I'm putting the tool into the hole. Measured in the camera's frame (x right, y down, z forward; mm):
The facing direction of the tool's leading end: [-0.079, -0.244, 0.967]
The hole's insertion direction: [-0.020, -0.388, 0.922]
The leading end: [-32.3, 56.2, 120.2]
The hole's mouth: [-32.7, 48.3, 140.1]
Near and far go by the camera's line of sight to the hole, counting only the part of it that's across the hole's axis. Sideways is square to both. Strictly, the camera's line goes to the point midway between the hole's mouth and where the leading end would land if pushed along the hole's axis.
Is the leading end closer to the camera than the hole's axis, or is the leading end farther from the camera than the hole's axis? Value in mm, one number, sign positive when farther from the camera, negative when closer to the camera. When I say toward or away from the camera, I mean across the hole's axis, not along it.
-0.4
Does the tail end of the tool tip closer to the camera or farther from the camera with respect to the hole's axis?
Closer
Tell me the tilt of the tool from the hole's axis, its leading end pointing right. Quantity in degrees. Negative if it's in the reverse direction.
-1
